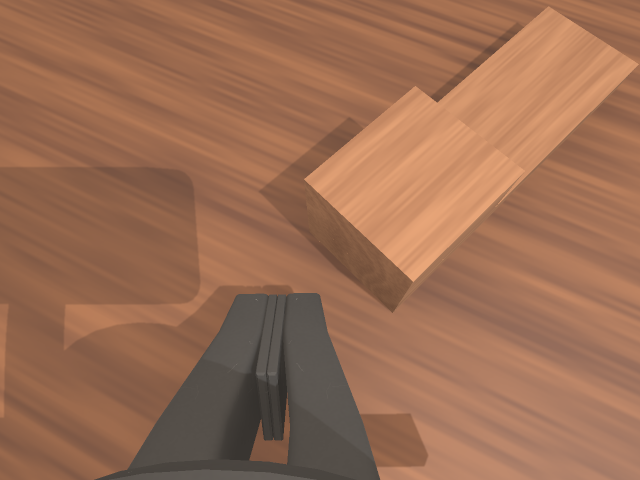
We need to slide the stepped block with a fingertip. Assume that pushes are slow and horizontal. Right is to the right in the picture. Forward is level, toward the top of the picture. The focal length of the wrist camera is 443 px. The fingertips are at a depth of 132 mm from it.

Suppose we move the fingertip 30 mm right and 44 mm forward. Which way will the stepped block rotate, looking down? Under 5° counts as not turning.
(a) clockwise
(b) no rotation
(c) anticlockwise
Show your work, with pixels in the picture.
The push goes from (280, 325) to (375, 193).
In the picture, it goes mostly up.
The center of mass is at (454, 162).
The push's line passes left of the center of mass.
Pushing up, left of the center of mass, turns it clockwise.
Answer: a
